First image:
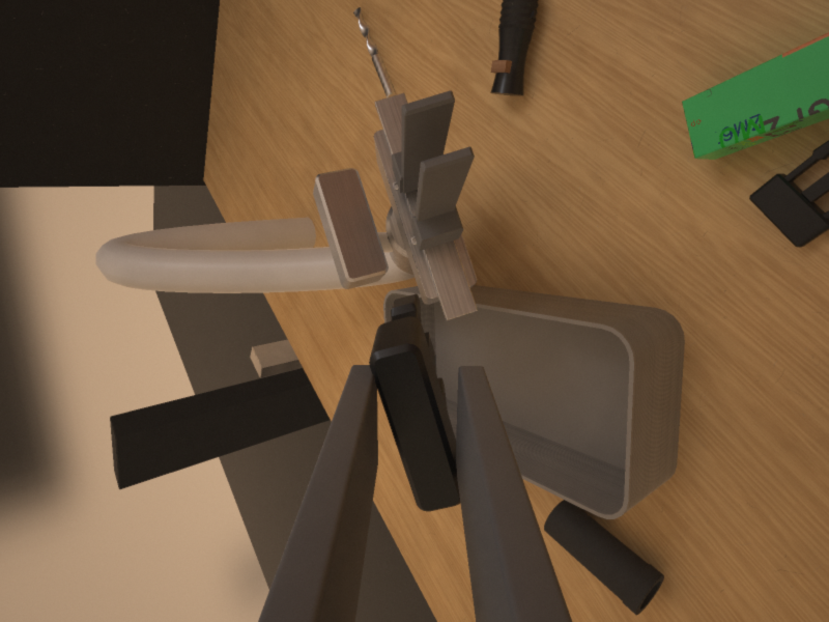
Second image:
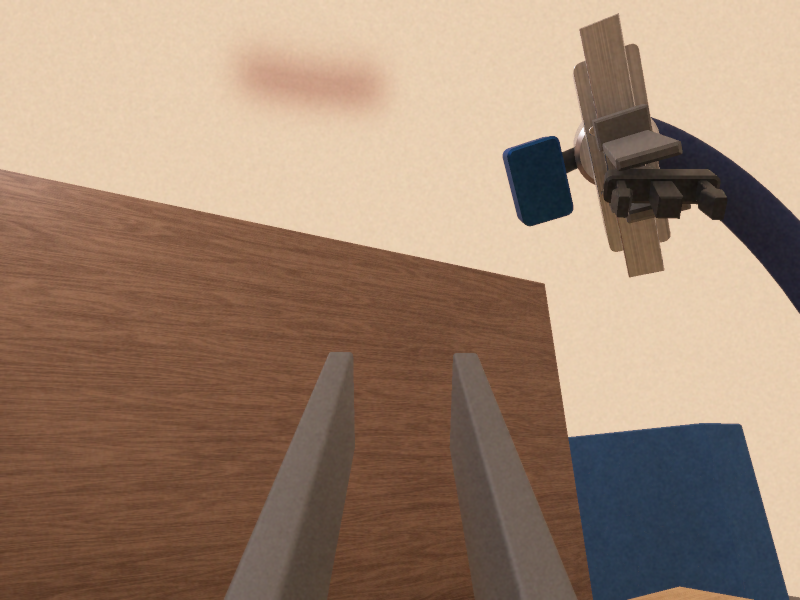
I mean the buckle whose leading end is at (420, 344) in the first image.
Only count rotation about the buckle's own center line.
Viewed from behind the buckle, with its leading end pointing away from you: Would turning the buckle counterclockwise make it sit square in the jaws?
no
